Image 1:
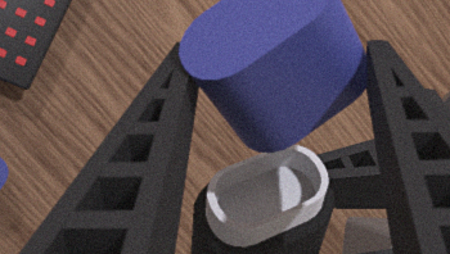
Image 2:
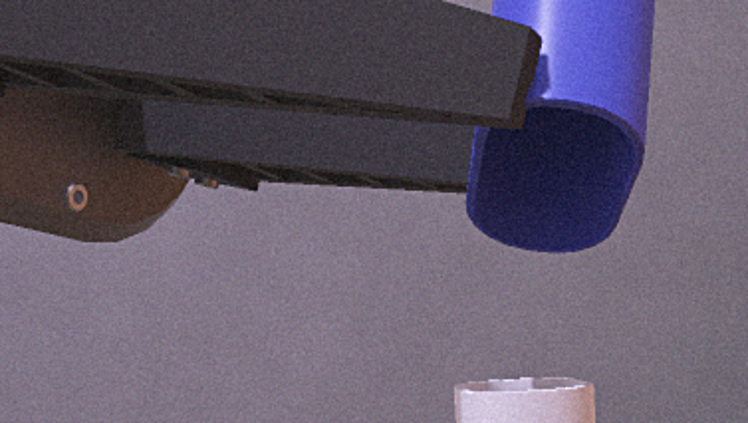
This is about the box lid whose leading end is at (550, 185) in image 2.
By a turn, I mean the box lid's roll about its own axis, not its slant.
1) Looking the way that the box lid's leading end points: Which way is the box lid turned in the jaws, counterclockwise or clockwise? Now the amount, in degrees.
counterclockwise, 28°

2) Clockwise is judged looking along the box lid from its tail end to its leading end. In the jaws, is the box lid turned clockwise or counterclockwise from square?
counterclockwise

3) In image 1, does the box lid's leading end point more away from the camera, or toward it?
away

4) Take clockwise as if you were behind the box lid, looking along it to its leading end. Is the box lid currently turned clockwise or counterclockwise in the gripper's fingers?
counterclockwise

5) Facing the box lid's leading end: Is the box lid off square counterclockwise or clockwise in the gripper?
clockwise
